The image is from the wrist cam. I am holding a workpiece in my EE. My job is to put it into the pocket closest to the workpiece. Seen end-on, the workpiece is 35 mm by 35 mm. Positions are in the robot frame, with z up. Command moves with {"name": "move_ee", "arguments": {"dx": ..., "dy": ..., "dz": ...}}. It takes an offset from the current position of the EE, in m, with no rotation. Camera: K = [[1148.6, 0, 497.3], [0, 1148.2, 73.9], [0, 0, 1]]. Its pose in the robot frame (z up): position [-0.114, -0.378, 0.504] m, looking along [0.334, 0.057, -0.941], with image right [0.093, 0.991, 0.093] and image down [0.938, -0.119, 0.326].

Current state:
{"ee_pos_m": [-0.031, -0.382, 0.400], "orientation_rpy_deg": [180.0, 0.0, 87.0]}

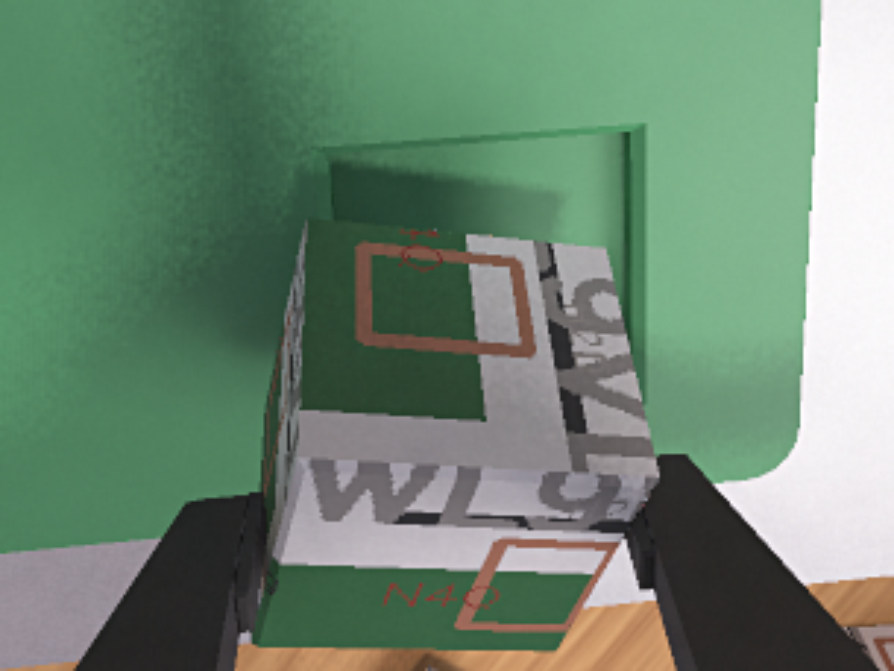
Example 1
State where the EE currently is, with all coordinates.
[-0.031, -0.382, 0.400]
